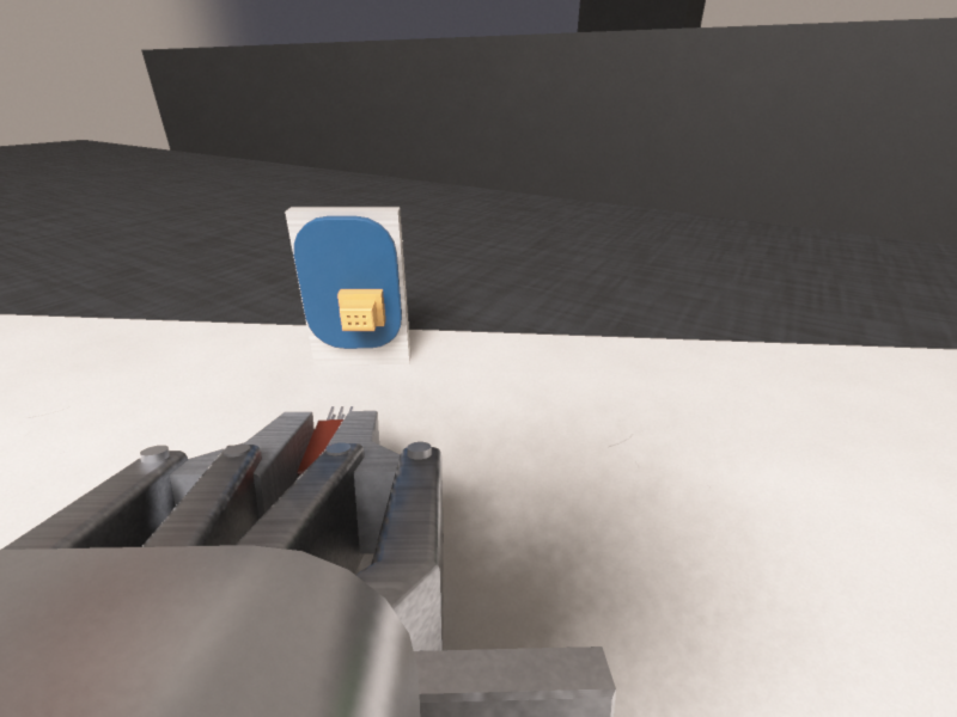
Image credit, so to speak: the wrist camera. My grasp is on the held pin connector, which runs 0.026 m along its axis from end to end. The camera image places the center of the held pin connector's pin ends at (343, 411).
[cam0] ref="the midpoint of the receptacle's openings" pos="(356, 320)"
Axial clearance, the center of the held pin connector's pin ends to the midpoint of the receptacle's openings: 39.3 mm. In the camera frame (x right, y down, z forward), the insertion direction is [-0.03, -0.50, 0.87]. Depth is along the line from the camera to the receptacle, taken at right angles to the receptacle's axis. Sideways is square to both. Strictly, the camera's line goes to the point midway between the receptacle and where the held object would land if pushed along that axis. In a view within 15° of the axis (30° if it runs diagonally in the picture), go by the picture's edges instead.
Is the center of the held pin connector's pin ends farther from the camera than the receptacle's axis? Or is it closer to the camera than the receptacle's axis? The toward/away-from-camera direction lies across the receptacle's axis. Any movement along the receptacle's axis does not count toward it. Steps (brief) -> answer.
Tip at (343, 411), receptacle at (356, 320)
Gap along the axis ≈ 39.3 mm
Pushed straight in, it lands at (367, 342)
Its miss has a component of 16.9 px farther from the camera
Scale that way ≈ 2.61 px/mm
Offset = 16.9 / 2.61 = 6.5 mm
Final answer: farther
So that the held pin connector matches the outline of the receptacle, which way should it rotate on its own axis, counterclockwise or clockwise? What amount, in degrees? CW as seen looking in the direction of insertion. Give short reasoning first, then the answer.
Across its tip, its midline runs from (332, 411) to (354, 411)
Matched to the receptacle, that would run from (332, 411) to (354, 411)
So it's rolled about 0°
Final answer: 0°
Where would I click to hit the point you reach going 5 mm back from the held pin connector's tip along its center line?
(339, 423)
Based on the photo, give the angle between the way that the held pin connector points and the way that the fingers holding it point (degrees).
17
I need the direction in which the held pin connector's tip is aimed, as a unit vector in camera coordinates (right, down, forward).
[-0.03, -0.52, 0.85]
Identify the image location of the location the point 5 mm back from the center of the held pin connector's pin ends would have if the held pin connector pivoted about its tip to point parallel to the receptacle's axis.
(339, 422)
